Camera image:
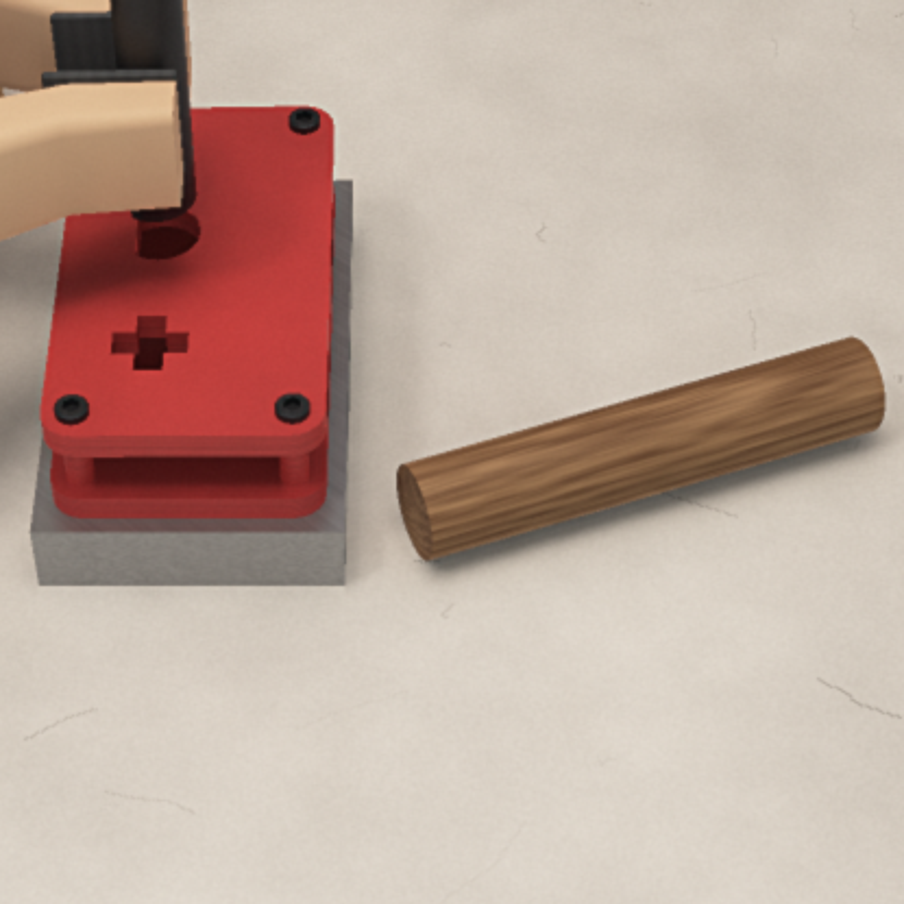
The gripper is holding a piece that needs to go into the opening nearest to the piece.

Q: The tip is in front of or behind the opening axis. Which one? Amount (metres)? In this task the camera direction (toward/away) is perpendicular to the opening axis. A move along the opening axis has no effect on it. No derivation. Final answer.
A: 0.0000 m
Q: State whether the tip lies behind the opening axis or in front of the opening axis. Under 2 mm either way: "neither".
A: neither
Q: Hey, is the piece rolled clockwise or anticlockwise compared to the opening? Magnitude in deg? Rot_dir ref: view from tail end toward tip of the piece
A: 0.0°
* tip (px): [156, 196]
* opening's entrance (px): [160, 231]
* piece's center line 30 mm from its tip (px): [143, 53]
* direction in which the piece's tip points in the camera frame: [0.07, 0.59, 0.81]
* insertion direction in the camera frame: [0.07, 0.59, 0.81]
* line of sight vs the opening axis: 49.7°
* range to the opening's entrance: 42.3 cm
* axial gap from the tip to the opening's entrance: 0.0079 m
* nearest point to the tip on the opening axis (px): [157, 196]
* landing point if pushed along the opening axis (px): [160, 231]
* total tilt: 0.0°
